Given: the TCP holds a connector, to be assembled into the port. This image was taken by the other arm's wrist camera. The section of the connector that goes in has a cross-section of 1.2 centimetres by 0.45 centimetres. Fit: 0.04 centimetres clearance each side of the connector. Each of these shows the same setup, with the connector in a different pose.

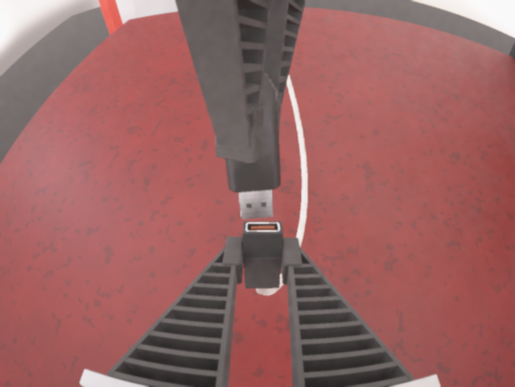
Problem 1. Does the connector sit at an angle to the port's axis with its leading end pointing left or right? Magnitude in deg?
right, 4 degrees
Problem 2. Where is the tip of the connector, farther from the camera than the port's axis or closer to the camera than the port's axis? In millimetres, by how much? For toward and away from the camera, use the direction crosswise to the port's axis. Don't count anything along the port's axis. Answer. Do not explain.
closer, 4.2 mm
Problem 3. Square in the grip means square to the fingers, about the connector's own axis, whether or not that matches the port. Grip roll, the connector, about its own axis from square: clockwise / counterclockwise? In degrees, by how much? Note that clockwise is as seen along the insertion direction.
counterclockwise, 23 degrees
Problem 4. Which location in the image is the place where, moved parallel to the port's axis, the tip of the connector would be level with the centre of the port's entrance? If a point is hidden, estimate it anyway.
(257, 233)

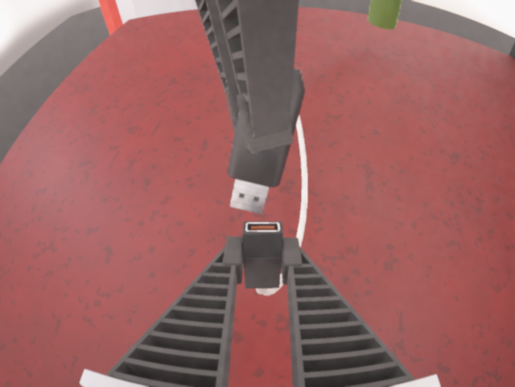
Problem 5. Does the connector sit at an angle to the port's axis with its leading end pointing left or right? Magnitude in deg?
left, 12 degrees
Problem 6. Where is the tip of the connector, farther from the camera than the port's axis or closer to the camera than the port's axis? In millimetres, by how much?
closer, 5.1 mm
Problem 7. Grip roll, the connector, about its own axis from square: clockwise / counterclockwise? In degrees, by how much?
clockwise, 21 degrees
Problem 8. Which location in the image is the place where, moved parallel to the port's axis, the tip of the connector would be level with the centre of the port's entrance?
(247, 234)

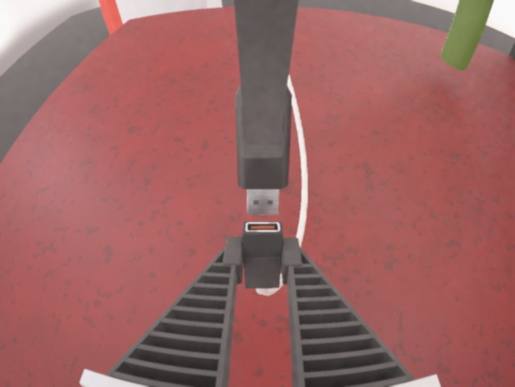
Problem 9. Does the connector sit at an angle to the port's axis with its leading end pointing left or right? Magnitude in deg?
0 degrees
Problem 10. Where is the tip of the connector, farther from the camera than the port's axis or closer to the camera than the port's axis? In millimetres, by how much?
0.0 mm
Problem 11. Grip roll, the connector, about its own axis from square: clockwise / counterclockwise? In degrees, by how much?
0 degrees
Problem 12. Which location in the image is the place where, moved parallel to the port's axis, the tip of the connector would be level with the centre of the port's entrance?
(262, 226)

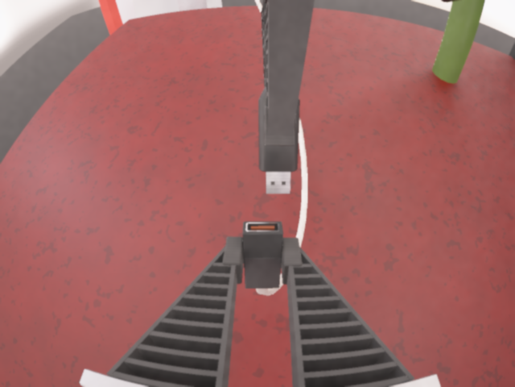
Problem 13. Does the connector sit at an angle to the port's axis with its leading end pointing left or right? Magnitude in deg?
right, 1 degree
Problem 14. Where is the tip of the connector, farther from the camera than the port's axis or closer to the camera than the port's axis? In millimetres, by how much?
farther, 29.3 mm
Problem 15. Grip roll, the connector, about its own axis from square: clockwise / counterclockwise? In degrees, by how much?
clockwise, 2 degrees
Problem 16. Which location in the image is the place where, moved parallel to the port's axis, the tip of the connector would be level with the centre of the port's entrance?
(277, 192)

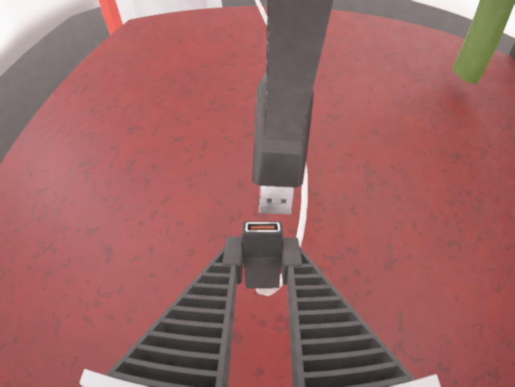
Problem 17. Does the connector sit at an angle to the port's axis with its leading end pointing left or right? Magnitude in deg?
left, 3 degrees
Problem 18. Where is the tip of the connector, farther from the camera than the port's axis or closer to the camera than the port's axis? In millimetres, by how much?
closer, 2.2 mm
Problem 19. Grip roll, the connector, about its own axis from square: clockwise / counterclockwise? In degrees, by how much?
counterclockwise, 2 degrees
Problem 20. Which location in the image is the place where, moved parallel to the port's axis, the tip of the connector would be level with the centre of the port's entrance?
(274, 230)

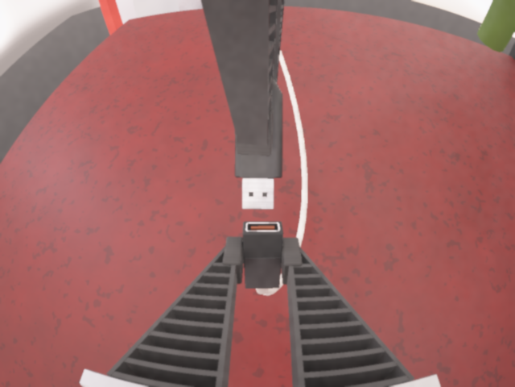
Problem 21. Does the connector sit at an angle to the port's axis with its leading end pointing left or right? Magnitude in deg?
0 degrees
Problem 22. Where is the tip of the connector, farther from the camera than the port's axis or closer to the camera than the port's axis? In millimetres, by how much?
farther, 1.0 mm
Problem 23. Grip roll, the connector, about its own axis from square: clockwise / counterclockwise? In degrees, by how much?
counterclockwise, 5 degrees
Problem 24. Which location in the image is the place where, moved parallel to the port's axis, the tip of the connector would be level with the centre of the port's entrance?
(258, 225)

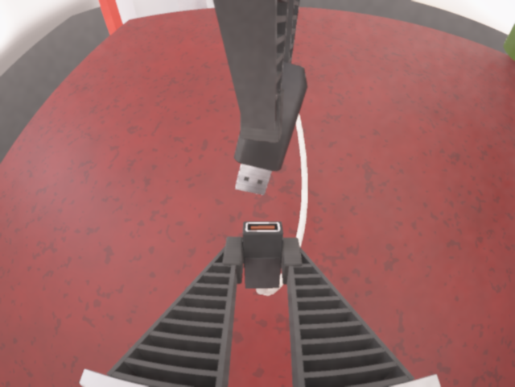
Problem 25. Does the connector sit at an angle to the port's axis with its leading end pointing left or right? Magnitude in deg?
left, 14 degrees
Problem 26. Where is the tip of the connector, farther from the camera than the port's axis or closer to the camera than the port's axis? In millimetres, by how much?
farther, 6.6 mm
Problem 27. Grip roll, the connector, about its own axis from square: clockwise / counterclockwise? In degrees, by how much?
counterclockwise, 10 degrees
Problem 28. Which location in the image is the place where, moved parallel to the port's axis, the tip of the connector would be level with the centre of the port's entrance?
(250, 217)

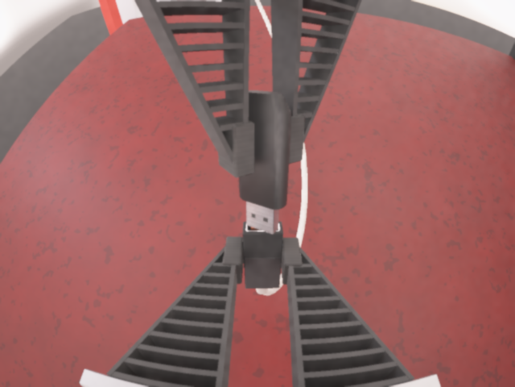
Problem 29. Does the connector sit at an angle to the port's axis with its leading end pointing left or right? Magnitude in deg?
0 degrees
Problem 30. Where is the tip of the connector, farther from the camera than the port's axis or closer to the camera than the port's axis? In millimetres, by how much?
closer, 3.5 mm
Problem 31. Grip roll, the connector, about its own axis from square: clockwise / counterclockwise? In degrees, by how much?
counterclockwise, 27 degrees
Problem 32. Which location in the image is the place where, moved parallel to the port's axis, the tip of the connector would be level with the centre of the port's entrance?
(262, 232)
